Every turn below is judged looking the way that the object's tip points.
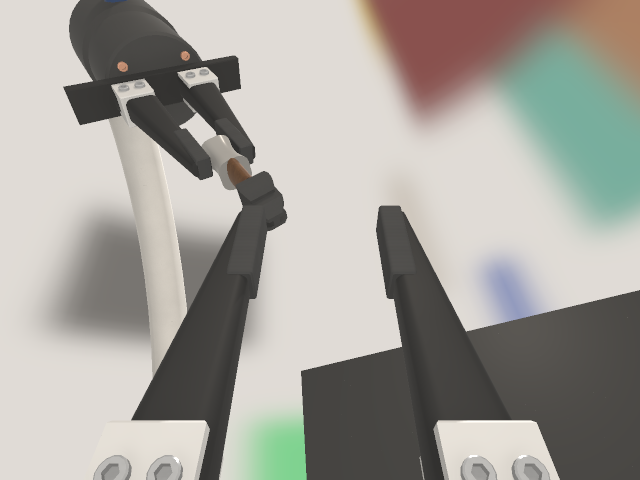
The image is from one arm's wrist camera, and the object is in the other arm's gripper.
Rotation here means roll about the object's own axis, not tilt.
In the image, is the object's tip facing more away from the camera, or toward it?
toward
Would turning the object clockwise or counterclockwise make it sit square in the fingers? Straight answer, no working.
counterclockwise
